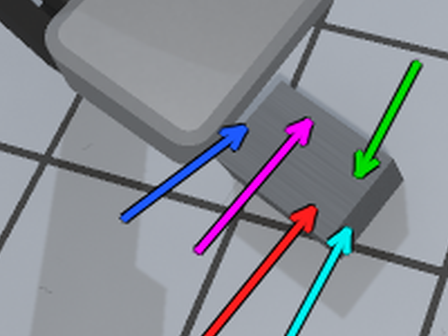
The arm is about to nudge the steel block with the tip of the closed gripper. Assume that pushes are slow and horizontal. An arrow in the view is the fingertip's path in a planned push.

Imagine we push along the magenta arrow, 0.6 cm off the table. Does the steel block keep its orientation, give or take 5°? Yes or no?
No
